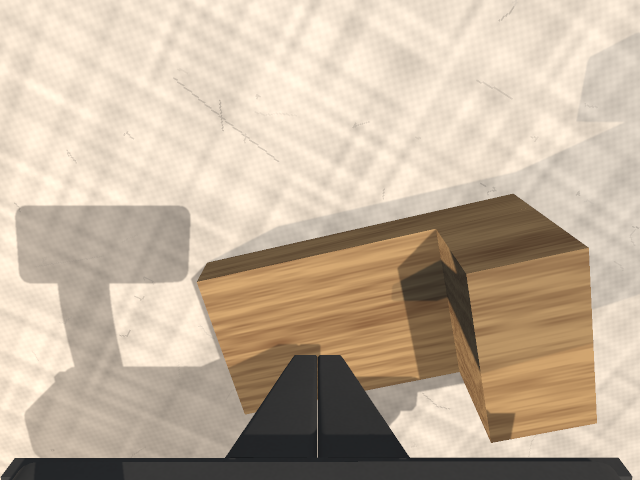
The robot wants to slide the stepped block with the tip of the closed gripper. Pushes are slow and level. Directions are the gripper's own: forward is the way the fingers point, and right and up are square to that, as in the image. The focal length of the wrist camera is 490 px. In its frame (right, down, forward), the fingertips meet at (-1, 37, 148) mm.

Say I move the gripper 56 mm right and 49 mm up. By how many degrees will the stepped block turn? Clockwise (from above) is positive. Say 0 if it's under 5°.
25
